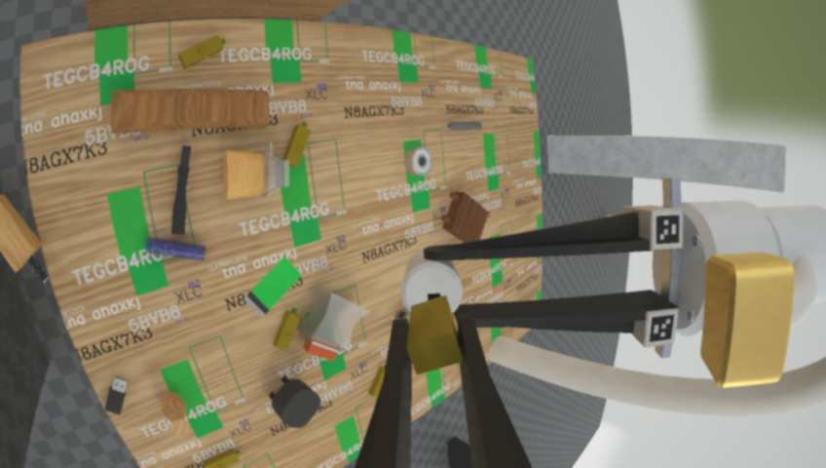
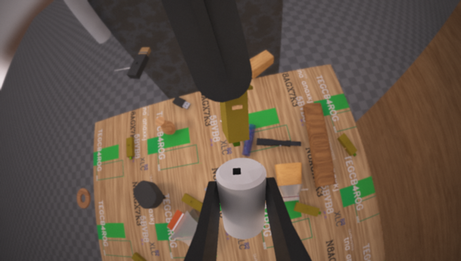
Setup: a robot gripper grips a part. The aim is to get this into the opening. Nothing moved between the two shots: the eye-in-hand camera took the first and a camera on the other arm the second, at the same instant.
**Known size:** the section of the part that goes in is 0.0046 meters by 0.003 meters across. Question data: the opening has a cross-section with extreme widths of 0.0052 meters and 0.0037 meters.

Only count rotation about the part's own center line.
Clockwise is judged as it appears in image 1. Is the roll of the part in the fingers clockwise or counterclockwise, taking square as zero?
counterclockwise
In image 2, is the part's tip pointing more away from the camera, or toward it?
away
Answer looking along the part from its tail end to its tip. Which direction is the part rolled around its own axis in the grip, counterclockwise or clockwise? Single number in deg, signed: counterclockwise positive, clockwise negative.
+14.3
